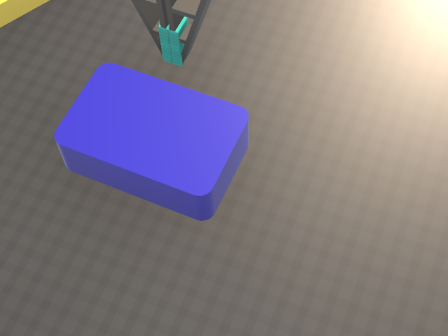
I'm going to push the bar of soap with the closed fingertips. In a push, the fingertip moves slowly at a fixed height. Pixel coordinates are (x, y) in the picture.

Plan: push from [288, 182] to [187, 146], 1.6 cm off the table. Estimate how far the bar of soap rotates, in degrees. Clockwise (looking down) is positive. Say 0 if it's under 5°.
0
